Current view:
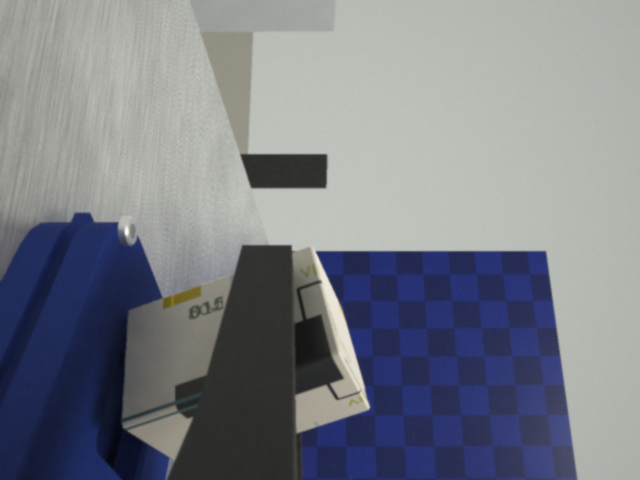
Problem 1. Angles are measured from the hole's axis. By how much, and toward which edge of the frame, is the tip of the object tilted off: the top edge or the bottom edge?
17° toward the bottom edge

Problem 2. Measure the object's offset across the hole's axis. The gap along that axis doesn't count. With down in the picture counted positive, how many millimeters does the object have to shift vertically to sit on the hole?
3.2 mm

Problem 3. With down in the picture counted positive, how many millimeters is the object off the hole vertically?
-3.2 mm

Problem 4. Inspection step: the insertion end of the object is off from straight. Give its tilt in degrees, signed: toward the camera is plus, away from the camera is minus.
-10°

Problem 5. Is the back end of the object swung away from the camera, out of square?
No

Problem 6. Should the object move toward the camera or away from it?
away
